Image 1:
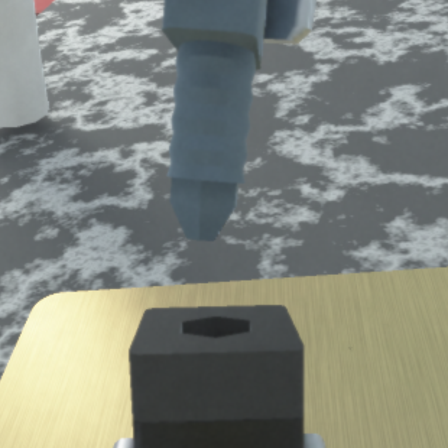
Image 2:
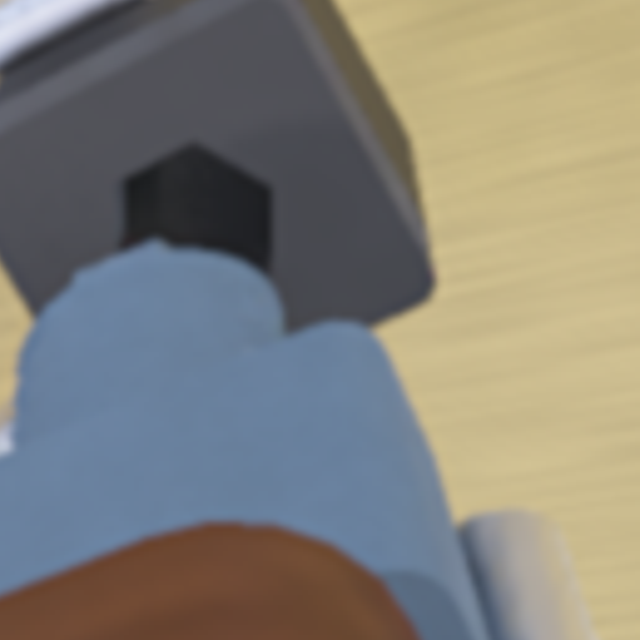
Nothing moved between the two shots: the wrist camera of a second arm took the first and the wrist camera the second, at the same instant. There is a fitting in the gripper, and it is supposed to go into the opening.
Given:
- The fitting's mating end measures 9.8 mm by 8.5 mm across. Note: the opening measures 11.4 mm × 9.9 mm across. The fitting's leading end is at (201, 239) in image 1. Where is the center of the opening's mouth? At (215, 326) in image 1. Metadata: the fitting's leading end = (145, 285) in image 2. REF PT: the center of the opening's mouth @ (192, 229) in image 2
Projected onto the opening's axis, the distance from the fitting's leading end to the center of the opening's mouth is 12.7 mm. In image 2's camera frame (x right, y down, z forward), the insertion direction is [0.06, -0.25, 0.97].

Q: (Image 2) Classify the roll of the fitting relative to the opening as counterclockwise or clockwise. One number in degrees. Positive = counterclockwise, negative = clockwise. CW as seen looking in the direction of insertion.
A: -6
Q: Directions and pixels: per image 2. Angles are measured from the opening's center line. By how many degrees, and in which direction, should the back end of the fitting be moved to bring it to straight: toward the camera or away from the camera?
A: 4°, toward the camera
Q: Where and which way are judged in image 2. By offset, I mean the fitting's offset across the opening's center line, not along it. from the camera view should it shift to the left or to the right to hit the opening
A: to the right
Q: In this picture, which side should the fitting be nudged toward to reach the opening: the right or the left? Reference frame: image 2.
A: It should be nudged toward the right.
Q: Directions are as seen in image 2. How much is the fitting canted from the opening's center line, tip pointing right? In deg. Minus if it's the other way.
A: -6
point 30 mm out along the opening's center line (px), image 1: (210, 106)
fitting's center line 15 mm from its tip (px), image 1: (210, 125)
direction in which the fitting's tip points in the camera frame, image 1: [-0.09, 0.98, 0.18]
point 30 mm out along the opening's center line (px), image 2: (164, 422)
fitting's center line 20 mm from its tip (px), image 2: (154, 460)
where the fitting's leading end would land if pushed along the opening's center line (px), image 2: (159, 216)
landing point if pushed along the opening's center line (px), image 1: (203, 329)
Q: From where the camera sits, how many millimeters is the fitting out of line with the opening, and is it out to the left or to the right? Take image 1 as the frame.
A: 1.7 mm, to the left
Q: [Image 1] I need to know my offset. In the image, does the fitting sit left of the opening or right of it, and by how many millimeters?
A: Left of it, 1.7 mm
